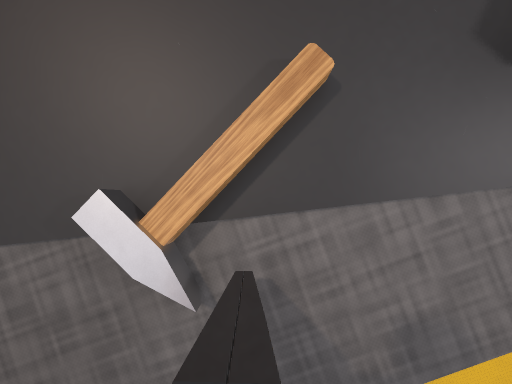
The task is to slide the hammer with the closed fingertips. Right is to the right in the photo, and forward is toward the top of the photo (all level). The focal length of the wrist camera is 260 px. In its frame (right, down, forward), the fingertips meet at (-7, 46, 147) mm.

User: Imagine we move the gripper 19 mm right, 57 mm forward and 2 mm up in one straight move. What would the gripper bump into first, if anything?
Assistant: Nothing

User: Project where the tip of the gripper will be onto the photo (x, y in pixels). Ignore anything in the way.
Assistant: (277, 173)

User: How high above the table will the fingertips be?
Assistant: 20 mm

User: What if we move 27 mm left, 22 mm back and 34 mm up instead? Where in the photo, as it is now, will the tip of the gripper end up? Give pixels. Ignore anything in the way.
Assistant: (176, 346)

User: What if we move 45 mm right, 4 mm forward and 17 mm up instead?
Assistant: (332, 275)
